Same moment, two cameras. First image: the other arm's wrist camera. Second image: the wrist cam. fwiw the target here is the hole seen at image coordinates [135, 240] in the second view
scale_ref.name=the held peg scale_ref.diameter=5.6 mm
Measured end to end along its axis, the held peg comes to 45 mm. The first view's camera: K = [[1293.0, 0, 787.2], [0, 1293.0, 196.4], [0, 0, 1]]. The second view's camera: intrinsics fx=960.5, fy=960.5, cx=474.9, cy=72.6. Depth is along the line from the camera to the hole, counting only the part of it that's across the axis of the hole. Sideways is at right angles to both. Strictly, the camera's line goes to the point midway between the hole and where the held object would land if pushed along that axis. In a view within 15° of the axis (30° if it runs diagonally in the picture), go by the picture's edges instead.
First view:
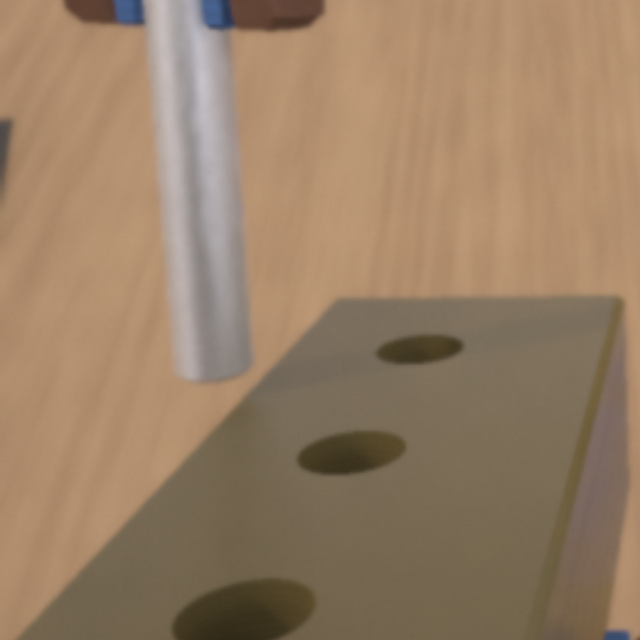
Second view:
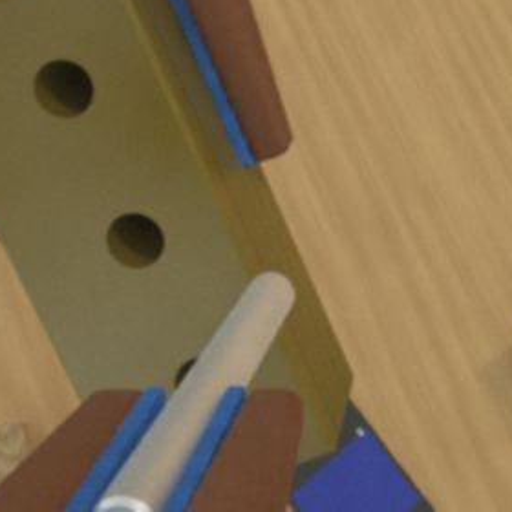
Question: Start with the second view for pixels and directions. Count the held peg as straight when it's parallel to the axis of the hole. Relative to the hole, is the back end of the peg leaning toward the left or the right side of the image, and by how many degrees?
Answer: Toward the left side, 2 degrees

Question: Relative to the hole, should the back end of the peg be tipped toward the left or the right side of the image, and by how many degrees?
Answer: Toward the right side, 2 degrees

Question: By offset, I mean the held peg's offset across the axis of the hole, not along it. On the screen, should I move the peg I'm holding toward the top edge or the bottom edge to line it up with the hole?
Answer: top

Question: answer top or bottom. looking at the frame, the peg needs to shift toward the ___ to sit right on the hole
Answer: top

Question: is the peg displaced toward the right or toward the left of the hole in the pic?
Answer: toward the right

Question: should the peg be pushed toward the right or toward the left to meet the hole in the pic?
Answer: toward the left
